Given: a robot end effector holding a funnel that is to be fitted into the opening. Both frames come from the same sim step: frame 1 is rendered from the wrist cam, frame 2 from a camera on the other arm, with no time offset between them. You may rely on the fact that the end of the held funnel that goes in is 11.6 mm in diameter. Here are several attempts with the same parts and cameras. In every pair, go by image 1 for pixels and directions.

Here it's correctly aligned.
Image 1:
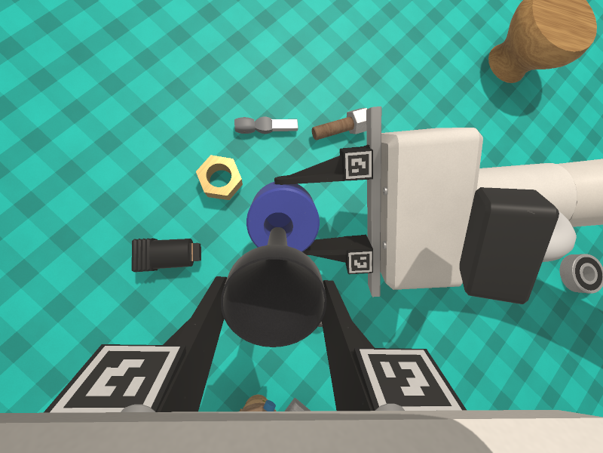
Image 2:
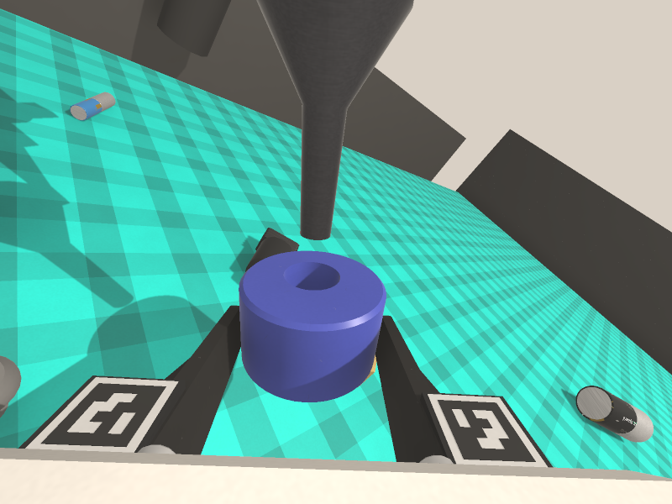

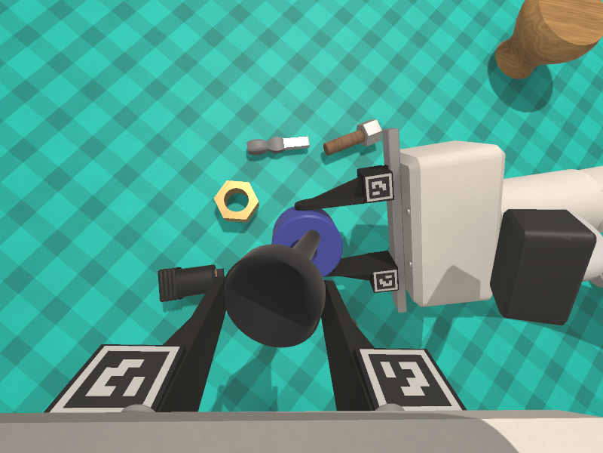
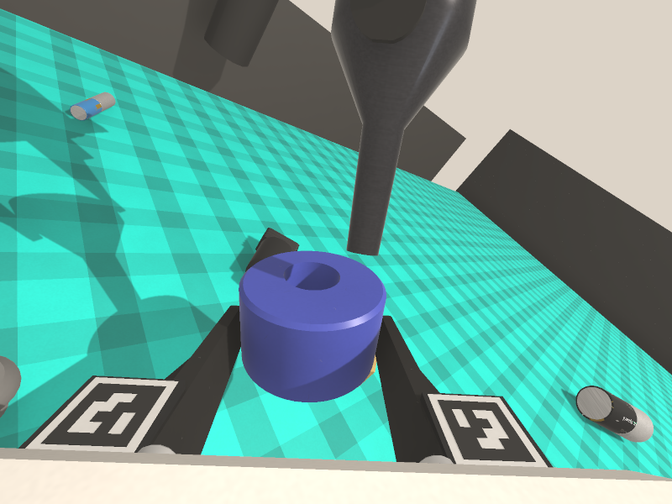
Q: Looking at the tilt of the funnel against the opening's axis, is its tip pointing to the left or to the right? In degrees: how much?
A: 18° right
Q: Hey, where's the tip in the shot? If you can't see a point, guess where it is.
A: (312, 237)
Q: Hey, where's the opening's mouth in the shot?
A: (302, 252)

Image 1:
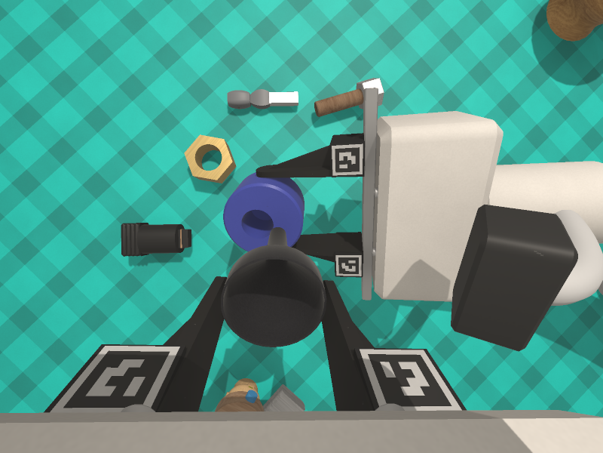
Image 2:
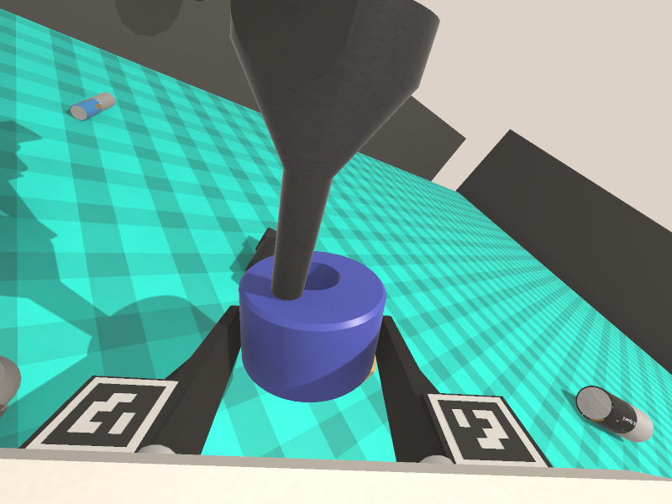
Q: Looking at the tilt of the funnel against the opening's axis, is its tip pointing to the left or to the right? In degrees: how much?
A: 3° left
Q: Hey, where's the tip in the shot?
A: (278, 234)
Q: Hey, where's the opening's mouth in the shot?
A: (257, 224)

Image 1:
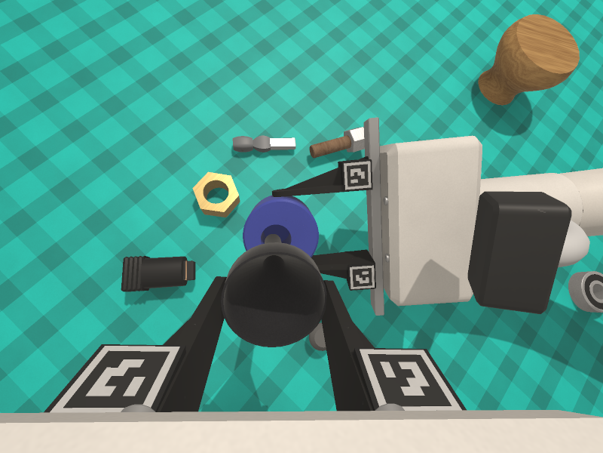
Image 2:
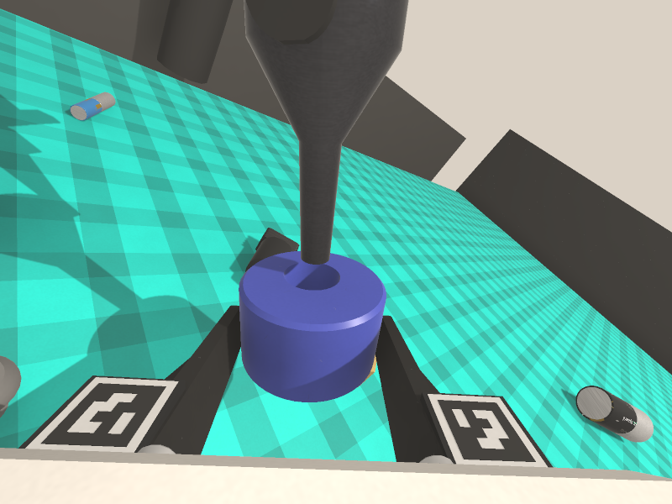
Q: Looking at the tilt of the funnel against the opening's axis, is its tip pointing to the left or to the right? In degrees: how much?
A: 3° left
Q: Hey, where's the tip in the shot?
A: (272, 241)
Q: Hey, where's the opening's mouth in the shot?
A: (276, 239)
